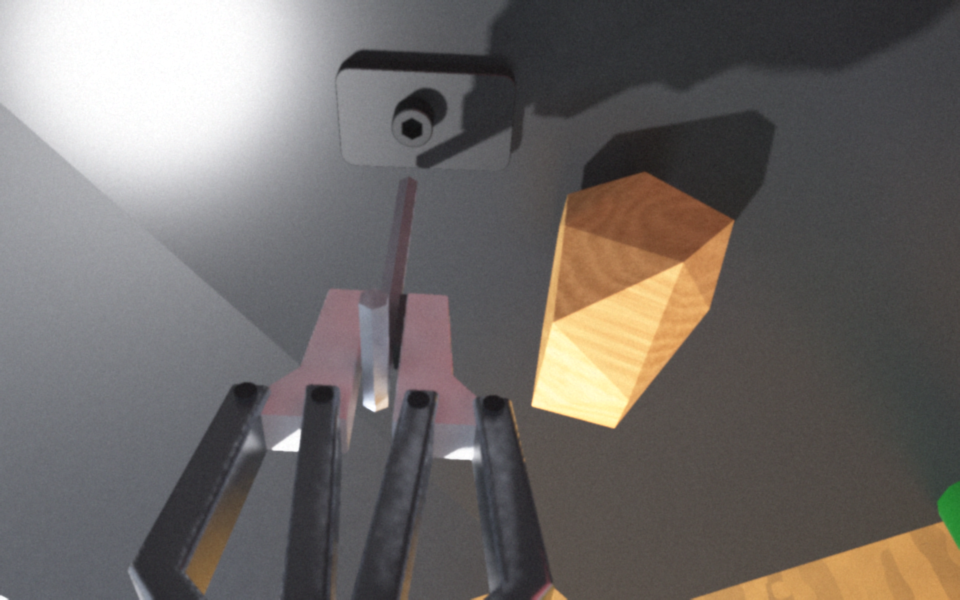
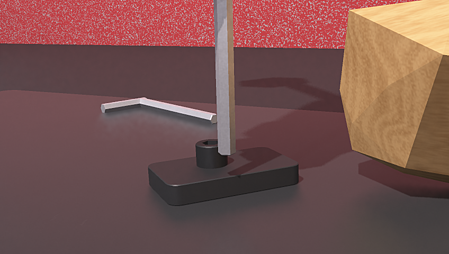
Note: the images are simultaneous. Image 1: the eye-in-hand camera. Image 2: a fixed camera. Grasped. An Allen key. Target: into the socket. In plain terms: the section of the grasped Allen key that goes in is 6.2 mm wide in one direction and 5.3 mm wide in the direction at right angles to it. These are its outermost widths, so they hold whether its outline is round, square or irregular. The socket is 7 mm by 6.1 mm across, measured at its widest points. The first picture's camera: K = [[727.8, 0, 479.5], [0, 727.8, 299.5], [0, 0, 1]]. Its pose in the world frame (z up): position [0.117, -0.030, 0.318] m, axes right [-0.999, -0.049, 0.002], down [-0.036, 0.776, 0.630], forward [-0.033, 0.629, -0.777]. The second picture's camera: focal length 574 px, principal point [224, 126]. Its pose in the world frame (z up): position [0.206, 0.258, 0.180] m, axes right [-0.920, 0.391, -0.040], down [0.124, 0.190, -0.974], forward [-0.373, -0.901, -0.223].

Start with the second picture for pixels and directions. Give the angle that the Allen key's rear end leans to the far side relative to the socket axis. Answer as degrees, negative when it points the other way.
-4

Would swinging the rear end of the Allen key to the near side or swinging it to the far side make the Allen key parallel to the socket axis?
Far side

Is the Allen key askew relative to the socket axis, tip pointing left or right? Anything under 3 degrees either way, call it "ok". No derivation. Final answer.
ok

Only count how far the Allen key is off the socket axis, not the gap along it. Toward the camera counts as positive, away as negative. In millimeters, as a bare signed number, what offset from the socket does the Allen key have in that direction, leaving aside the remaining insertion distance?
17.0

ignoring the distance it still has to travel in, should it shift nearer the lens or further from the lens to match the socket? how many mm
further from the lens, 17.0 mm

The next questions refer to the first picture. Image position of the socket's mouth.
[412, 128]

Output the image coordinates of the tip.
[408, 184]

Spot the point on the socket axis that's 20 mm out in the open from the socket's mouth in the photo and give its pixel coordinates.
[406, 162]

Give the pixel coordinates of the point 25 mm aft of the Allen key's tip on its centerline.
[400, 235]

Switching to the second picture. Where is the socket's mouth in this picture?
[211, 142]

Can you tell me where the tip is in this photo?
[227, 153]

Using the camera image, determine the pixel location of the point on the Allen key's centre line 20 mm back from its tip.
[225, 97]

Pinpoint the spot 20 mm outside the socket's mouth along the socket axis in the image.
[208, 90]

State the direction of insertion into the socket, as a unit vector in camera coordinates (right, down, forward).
[0.04, 0.97, 0.22]

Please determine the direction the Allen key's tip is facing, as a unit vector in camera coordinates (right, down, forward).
[0.03, 0.96, 0.29]

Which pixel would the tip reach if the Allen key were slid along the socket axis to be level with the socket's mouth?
[227, 154]

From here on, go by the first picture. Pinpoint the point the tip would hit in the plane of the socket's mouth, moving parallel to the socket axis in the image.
[408, 183]

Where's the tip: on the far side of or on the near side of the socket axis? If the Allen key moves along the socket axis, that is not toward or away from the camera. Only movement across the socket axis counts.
Far side

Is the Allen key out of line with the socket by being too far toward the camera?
No
